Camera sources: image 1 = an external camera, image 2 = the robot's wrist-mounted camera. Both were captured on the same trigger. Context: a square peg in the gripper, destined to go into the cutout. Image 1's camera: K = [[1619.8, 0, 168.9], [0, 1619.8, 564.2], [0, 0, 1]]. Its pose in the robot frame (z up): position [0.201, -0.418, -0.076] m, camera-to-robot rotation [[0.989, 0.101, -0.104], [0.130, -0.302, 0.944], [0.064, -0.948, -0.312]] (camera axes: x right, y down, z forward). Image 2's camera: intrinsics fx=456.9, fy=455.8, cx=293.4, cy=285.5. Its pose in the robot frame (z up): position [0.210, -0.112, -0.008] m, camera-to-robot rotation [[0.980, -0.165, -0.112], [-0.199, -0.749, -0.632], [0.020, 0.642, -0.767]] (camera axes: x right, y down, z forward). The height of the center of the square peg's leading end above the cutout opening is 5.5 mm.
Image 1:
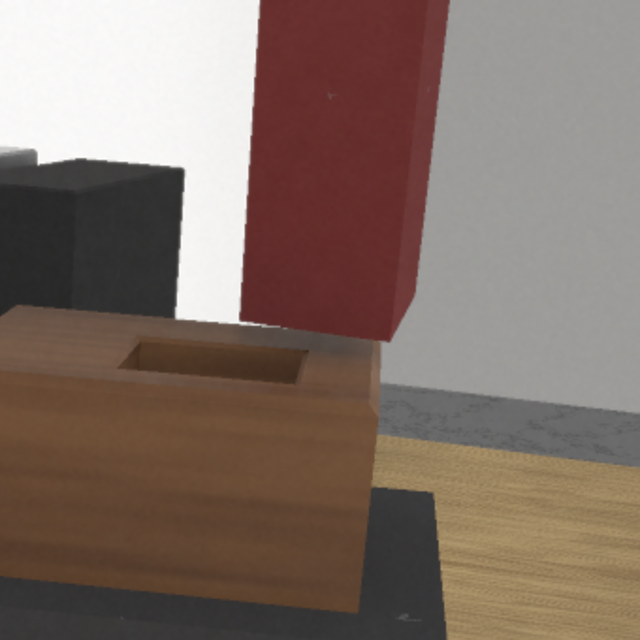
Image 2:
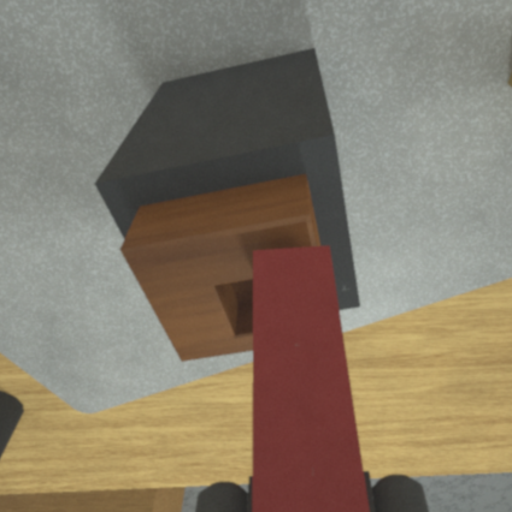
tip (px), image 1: [329, 308]
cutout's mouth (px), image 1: [213, 358]
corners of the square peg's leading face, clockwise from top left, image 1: [274, 276], [415, 295], [389, 342], [238, 321]
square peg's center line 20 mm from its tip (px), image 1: [342, 164]
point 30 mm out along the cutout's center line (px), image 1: [230, 123]
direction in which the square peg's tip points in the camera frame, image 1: [-0.04, 0.88, 0.47]
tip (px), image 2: [292, 273]
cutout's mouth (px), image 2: [258, 307]
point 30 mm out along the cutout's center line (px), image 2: [254, 382]
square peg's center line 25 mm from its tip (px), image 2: [298, 347]
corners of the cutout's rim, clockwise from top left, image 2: [213, 286], [286, 274], [300, 326], [234, 337]
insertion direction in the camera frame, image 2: [-0.02, -0.64, 0.77]
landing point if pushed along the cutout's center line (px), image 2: [292, 261]
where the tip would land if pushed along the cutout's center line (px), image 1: [325, 347]

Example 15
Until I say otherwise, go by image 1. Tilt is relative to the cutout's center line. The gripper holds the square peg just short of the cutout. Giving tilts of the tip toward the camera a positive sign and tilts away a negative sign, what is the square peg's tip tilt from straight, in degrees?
-10°

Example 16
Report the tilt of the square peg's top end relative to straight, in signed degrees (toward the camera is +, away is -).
+10°

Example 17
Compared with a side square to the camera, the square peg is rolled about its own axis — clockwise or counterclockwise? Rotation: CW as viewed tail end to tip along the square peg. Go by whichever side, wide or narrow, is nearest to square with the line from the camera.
clockwise

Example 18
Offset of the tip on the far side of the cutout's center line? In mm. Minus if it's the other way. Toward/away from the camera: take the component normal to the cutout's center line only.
+14.9

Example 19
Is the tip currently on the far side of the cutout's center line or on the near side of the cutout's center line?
far side

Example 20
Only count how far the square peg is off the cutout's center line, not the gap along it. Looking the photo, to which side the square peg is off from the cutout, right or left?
Right

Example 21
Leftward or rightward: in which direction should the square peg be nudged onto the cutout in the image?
Leftward

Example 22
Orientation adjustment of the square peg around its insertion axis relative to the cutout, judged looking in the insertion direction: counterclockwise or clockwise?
counterclockwise

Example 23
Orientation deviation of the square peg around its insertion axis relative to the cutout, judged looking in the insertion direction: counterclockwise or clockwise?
clockwise

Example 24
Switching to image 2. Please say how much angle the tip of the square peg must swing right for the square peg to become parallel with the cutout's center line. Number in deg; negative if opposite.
+2

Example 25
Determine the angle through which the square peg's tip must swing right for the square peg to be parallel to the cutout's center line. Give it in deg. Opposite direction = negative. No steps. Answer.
+2

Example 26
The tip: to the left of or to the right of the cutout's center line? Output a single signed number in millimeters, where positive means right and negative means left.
+10.1

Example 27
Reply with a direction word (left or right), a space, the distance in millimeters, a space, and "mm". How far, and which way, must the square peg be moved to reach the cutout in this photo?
left 10.1 mm
